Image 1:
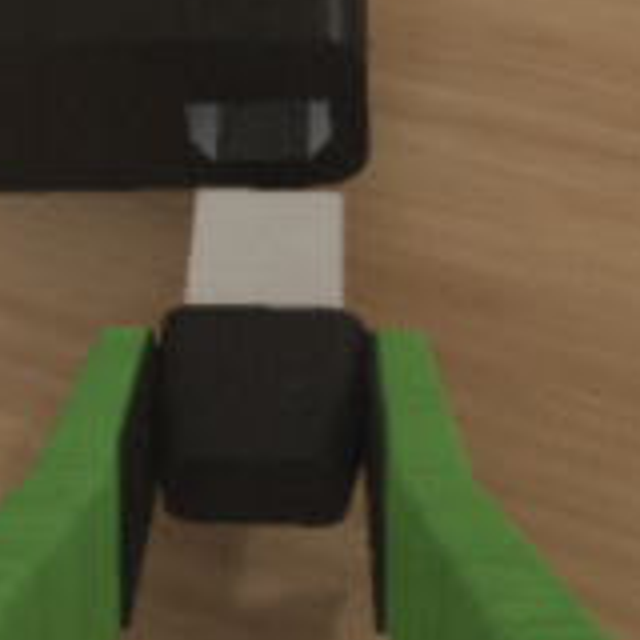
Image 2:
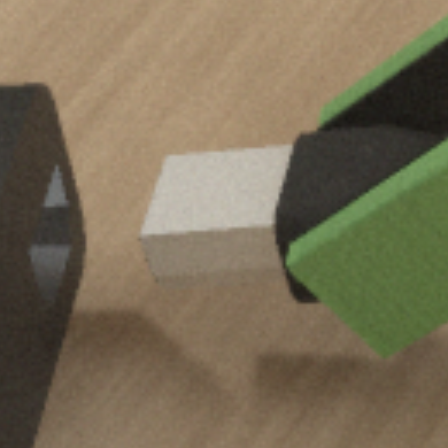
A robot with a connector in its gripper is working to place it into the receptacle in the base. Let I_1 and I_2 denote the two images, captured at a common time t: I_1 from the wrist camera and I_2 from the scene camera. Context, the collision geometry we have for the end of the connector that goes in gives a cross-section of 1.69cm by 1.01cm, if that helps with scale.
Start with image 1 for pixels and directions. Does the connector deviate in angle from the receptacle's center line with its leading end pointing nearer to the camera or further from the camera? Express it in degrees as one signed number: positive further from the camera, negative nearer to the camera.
4.6
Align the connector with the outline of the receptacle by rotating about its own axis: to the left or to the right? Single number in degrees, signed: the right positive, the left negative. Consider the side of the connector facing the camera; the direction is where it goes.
-2.5
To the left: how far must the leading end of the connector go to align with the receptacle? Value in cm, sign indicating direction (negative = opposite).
0.17
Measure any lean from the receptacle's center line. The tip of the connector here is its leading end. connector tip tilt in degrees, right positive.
1.6
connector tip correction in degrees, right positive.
-1.6
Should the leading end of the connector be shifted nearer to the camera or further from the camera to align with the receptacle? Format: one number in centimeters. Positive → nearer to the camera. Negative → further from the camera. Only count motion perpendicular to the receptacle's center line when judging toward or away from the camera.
-0.03
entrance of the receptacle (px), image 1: (259, 131)
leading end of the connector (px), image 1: (271, 219)
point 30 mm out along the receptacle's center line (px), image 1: (252, 349)
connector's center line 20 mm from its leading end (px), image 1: (262, 367)
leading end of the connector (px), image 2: (162, 229)
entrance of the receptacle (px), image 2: (52, 242)
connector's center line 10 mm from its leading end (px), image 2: (241, 222)
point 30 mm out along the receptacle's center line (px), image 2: (295, 235)
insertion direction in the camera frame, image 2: [-1.00, 0.02, 0.06]
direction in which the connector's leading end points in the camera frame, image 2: [-0.99, 0.07, 0.13]
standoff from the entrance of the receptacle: 1.33 cm
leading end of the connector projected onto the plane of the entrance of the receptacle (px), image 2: (55, 232)
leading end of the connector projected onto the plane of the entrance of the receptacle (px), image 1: (273, 130)
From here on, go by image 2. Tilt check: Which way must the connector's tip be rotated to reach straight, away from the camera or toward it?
The tip must be rotated 3.8° toward the camera.
